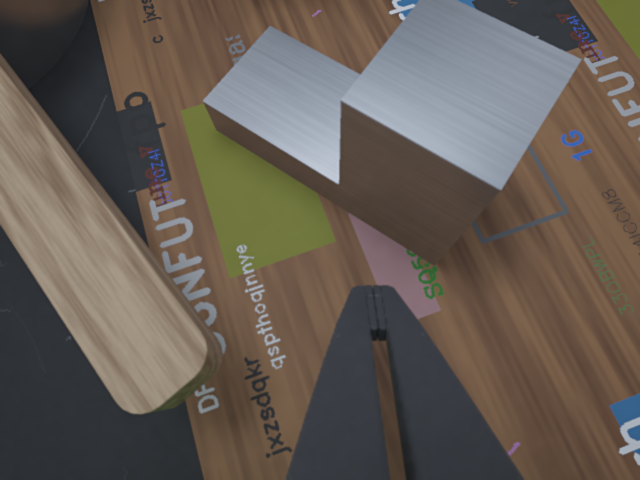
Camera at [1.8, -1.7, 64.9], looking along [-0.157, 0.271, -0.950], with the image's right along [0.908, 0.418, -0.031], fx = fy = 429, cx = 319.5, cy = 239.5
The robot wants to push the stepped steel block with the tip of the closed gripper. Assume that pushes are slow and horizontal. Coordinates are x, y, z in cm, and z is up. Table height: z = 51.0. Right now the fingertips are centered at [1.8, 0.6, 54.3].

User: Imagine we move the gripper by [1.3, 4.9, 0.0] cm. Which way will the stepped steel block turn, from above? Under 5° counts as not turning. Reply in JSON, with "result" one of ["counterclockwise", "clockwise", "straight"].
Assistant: {"result": "counterclockwise"}
